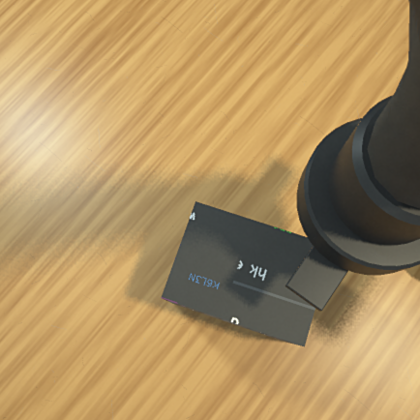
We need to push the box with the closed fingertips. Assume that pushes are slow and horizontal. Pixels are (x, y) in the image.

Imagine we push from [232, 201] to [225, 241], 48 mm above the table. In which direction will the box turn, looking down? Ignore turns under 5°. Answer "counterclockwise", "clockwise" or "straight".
counterclockwise
